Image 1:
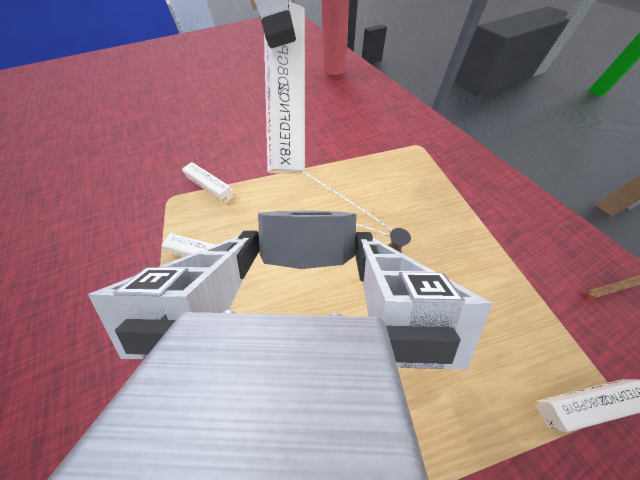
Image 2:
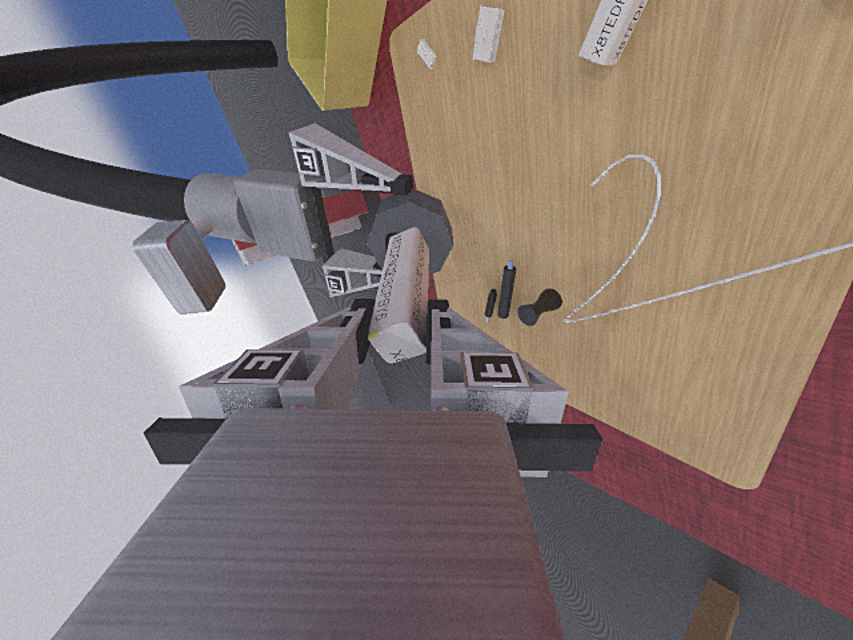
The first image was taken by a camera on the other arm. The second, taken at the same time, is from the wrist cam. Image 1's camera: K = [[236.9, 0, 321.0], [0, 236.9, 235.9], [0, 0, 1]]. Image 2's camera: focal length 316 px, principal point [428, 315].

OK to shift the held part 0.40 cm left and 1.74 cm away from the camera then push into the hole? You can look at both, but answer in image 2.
No. Twist the held part 25° clockwise, as seen from its back end. Then make that move, and guide it straight in.
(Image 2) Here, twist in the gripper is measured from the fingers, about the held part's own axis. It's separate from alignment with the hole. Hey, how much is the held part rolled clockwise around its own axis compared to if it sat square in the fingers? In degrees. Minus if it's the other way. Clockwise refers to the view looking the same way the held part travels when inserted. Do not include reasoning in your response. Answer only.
-25
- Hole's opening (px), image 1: [311, 213]
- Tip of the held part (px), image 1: [286, 172]
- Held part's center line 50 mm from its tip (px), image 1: [284, 85]
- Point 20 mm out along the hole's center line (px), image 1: [311, 180]
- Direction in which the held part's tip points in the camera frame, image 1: [-0.01, 0.99, 0.16]
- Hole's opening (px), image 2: [403, 248]
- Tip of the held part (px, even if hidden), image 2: [409, 245]
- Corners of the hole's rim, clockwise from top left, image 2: [384, 232], [420, 232], [420, 263], [387, 263]
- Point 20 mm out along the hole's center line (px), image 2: [400, 263]
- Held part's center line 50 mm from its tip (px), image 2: [403, 292]
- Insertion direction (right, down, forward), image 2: [0.02, -0.65, 0.76]
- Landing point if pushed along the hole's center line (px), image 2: [411, 227]
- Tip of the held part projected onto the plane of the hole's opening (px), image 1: [286, 212]
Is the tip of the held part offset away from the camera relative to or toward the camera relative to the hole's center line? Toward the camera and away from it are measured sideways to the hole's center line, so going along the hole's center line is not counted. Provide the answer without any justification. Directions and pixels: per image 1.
Away
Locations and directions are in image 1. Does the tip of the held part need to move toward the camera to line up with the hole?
Yes
